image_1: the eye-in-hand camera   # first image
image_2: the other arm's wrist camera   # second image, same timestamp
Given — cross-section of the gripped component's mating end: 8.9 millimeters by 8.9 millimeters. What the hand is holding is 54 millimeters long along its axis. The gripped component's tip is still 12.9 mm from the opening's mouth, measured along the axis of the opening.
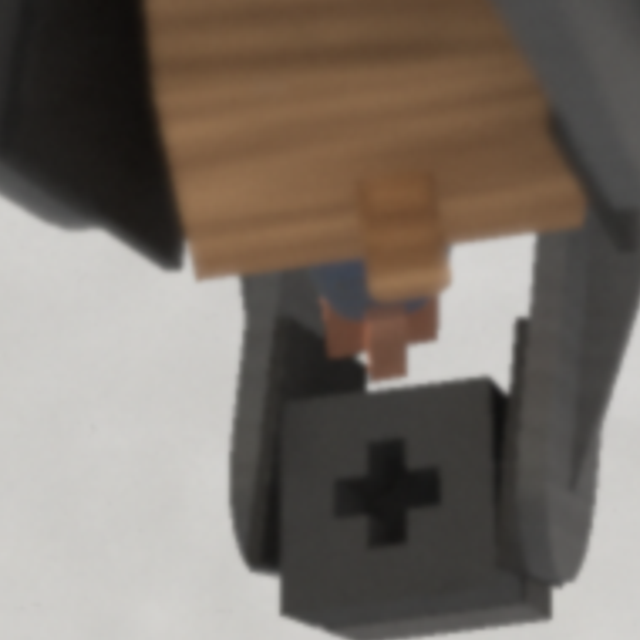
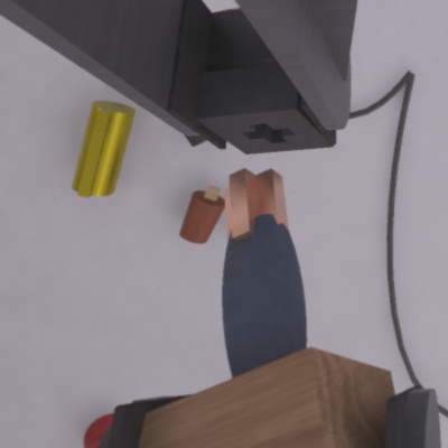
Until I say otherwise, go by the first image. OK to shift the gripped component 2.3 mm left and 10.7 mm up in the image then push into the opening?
Not yet. That move goes the wrong way. Swing the gripped component's back end 15° left and 11° down in the image, pivoting on its tip. Turn it 9° clockwise, as seen from its back end. Move the gripped component 2.3 mm left and 10.7 mm down in the image. Then slide it straight in.
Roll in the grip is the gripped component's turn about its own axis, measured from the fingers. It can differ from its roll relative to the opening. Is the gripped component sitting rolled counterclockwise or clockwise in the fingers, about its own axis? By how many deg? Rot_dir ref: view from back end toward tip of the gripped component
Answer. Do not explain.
16° counterclockwise
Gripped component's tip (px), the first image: [382, 335]
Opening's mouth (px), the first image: [387, 492]
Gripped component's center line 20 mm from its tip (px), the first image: [376, 213]
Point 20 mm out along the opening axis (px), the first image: [309, 442]
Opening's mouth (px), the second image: [268, 134]
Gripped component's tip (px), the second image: [253, 181]
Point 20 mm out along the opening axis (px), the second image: [257, 239]
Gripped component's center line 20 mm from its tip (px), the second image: [263, 298]
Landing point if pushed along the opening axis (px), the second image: [262, 110]
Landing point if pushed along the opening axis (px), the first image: [425, 374]
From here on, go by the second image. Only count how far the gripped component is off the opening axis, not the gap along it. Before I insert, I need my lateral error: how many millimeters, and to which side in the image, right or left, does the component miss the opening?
1.6 mm, left
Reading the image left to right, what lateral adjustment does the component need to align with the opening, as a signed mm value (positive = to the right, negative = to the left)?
+1.6 mm
